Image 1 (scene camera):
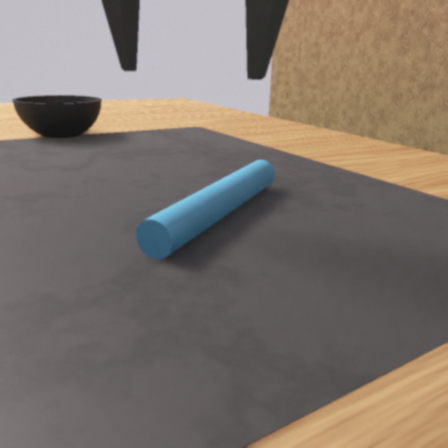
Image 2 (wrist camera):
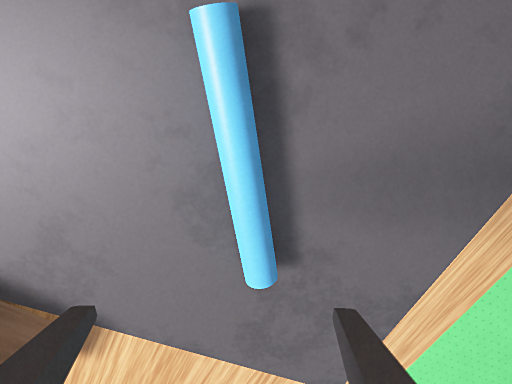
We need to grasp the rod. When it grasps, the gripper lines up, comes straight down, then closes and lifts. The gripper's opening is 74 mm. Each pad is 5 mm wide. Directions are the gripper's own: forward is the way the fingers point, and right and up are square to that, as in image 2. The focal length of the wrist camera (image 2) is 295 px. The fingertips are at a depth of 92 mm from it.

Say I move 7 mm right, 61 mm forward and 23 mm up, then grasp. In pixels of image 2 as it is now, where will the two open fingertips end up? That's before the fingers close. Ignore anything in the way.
(165, 170) and (323, 173)

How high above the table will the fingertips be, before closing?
17 mm

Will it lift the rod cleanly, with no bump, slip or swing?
No
